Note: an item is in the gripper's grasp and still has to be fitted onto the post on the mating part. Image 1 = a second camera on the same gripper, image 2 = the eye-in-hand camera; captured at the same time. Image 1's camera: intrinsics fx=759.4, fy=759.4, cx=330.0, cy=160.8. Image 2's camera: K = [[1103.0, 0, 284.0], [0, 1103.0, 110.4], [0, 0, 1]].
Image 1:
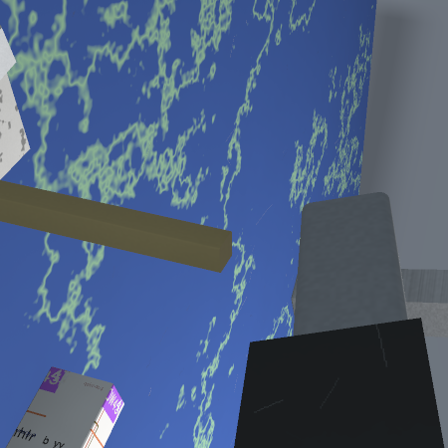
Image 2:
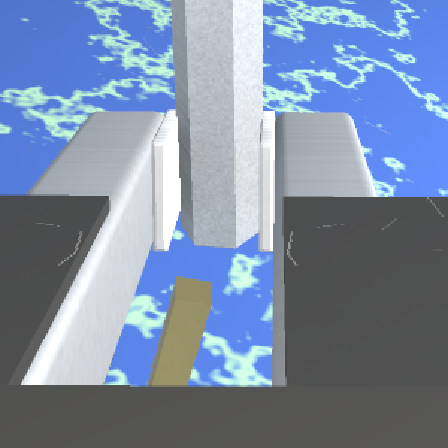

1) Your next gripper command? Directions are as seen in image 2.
Swing the item's back end 14° right and 2° farther from the camera, pivoting on its leading end. Twist it 20° clockwise, as seen from its back end. Shift the item 2 mm left and 7 mm farther from the camera. Then push it straight on.
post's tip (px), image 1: (226, 251)
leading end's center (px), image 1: (303, 298)
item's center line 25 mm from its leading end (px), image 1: (435, 302)
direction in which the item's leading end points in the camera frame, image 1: [-0.94, 0.03, 0.33]
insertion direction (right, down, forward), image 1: [-0.96, -0.19, 0.21]
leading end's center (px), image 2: (221, 227)
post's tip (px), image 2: (193, 290)
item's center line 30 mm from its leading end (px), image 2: (217, 56)
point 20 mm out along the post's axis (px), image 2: (220, 194)
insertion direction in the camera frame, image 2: [-0.26, 0.86, 0.45]
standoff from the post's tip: 19 mm
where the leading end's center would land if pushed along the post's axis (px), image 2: (195, 319)
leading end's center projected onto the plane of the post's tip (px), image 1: (210, 276)
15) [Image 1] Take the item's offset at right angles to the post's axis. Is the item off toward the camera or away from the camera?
toward the camera
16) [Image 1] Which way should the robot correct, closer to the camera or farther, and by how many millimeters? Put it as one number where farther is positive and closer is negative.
+5 mm
